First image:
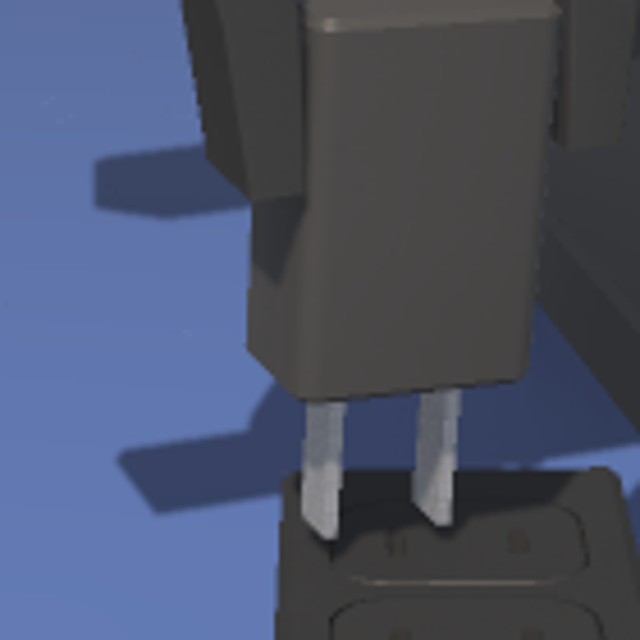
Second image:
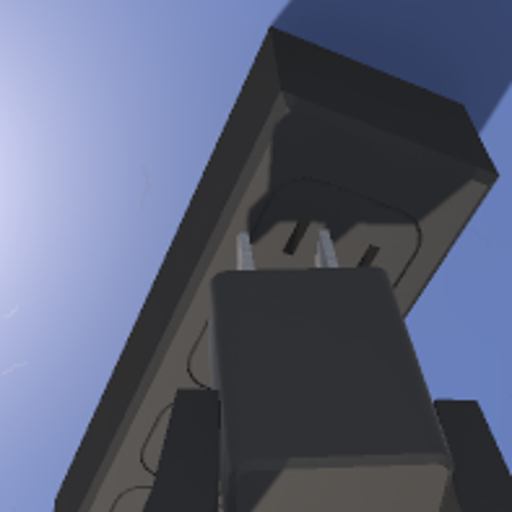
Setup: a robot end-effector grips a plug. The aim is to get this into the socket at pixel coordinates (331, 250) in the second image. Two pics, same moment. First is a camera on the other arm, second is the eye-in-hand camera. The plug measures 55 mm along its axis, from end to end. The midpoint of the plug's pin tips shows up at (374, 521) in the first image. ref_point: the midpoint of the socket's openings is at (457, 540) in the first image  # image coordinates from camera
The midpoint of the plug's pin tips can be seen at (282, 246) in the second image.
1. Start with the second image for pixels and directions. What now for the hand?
Tilt the plug's rear end 2° left and 2° toward the camera, pivoting on its tip. Turn it 22° clockwise, as seen from its rear end. Shift the plug 7.7 mm right and 4.1 mm away from the camera. Then push it straight in.
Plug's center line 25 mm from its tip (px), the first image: (390, 295)
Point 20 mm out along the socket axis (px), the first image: (460, 362)
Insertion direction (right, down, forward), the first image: [0.04, 0.89, 0.46]
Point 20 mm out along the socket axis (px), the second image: (346, 323)
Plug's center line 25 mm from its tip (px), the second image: (303, 346)
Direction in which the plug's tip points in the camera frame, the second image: [-0.05, -0.64, 0.77]
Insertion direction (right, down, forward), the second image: [0.00, -0.62, 0.79]
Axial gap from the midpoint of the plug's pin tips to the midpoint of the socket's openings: 2.7 mm
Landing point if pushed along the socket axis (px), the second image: (280, 237)
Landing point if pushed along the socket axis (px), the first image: (374, 545)
